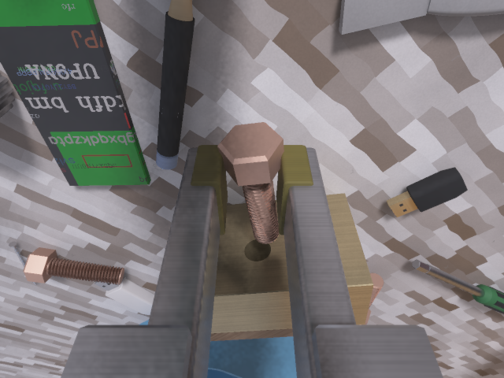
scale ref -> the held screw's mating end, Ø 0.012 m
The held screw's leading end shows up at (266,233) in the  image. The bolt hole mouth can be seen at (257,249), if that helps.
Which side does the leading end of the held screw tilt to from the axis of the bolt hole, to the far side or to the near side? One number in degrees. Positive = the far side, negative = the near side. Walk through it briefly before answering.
Leading end at (266,233)
50 mm back along its center line: (252,154)
If it were straight, that would be at (250,143)
The difference has a component of 10.3 px to the near side
At about 1.68 px/mm, that's 10.3 / 1.68 = 6.1 mm
Its tail end leans asin(6.1 / 50) = 7° that way, so its leading end points to the far side
=> 7
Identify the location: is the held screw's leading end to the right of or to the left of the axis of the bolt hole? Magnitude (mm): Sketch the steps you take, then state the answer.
Leading end at (266,233), bolt hole at (257,249)
Gap along the axis ≈ 12.2 mm
Pushed straight in, it lands at (269,249)
Its miss has a component of 11.6 px right
Scale that way ≈ 2.06 px/mm
Offset = 11.6 / 2.06 = 5.6 mm
=> Right, 5.6 mm
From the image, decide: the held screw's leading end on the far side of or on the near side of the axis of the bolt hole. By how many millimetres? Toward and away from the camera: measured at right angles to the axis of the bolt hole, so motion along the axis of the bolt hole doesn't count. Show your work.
Leading end at (266,233), bolt hole at (257,249)
Gap along the axis ≈ 12.2 mm
Pushed straight in, it lands at (269,249)
Its miss has a component of 1.5 px to the near side
Scale that way ≈ 1.68 px/mm
Offset = 1.5 / 1.68 = 0.9 mm
=> Near side, 0.9 mm
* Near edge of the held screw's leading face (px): (268,243)
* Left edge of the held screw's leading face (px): (254,235)
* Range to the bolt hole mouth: 15.5 cm
